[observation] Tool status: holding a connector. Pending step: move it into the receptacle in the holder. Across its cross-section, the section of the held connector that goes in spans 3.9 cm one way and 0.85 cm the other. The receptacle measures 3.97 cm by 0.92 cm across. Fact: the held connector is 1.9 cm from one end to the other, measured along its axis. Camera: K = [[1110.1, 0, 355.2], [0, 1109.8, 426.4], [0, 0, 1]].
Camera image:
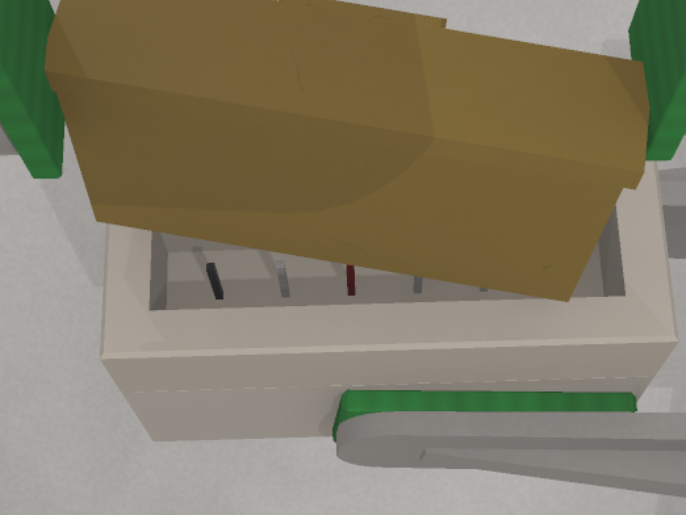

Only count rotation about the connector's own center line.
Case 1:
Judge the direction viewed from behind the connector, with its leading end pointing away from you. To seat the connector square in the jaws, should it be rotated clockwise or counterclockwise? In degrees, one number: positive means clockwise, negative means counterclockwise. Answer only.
-11
